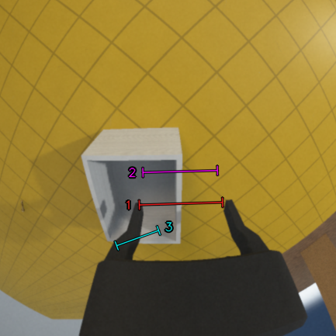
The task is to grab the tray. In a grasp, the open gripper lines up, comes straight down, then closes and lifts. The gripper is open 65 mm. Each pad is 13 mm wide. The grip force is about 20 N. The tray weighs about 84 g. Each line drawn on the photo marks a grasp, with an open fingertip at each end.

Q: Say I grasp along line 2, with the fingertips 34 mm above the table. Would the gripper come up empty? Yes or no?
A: No
